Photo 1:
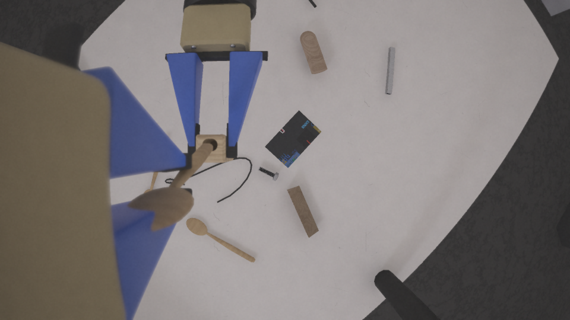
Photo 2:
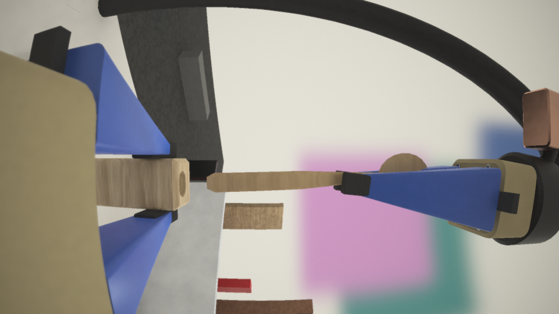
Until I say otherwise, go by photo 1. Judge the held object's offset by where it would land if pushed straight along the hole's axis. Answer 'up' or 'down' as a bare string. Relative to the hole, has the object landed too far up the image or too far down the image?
down

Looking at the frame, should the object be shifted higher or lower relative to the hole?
Higher

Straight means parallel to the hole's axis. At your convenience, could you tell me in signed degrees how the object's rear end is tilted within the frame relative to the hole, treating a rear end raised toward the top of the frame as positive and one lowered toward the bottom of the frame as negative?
-13°

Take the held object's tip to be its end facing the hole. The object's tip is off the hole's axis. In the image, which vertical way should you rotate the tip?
Down

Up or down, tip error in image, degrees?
Up 13°
